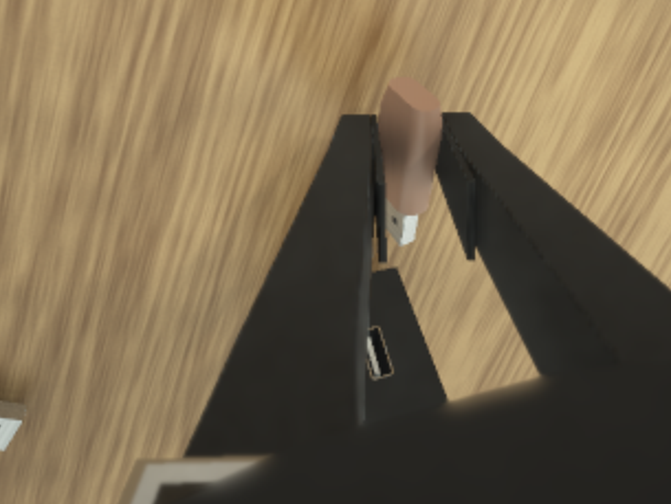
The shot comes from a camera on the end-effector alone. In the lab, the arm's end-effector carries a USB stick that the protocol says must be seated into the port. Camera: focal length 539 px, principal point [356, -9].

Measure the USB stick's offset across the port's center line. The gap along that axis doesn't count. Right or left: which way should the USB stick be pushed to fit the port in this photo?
It should be pushed to the left.

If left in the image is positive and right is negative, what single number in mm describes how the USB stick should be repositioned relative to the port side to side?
+4.7 mm

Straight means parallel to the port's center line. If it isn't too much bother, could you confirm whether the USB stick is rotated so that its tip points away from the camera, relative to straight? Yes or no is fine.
Yes

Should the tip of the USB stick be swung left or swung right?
It should be swung right.

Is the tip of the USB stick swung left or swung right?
It's swung left.

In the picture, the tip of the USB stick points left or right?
left

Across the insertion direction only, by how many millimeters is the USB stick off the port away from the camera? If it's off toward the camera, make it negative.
+12.5 mm

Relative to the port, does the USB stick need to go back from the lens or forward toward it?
Forward toward the lens, 12.5 mm.

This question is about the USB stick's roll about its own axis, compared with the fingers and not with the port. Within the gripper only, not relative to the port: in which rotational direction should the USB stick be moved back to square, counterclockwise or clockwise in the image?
Clockwise

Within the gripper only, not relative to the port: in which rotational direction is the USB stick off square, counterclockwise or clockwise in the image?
Counterclockwise

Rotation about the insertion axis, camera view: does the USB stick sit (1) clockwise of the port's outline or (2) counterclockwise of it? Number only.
2
